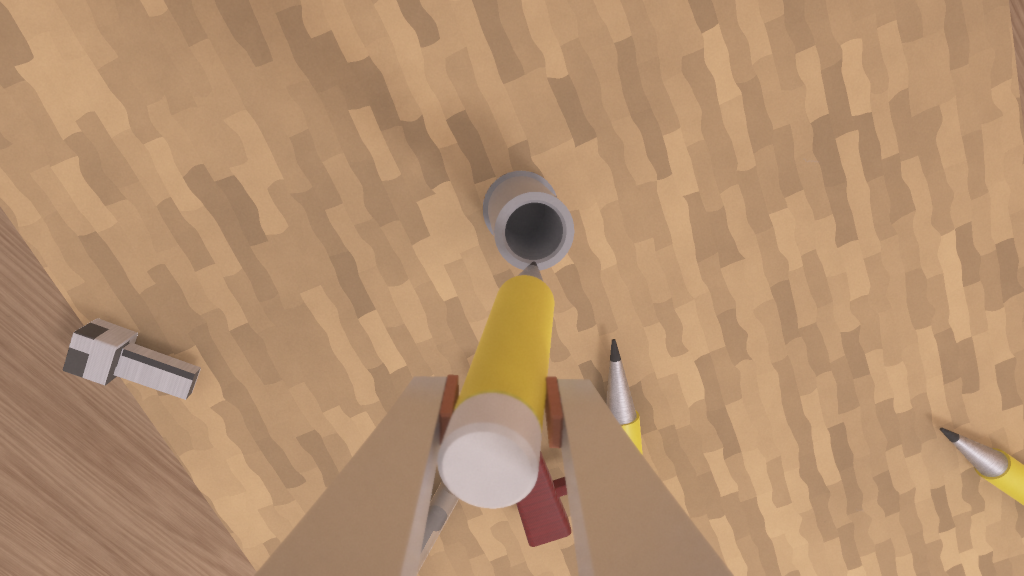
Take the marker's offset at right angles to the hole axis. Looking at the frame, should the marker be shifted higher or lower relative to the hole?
Higher
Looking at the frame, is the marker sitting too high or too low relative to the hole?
Too low
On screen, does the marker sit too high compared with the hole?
No
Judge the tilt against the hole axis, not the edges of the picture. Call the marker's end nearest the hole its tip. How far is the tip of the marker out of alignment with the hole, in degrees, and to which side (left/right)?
10.7 degrees, right
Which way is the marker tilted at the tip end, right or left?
Right
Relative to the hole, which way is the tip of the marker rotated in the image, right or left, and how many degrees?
Right, 10.7 degrees
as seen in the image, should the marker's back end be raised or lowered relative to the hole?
it should be raised.
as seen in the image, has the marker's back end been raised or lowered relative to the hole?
it's been lowered.
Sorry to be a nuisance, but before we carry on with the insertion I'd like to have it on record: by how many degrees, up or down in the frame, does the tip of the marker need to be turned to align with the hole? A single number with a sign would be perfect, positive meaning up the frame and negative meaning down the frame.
-2.2°
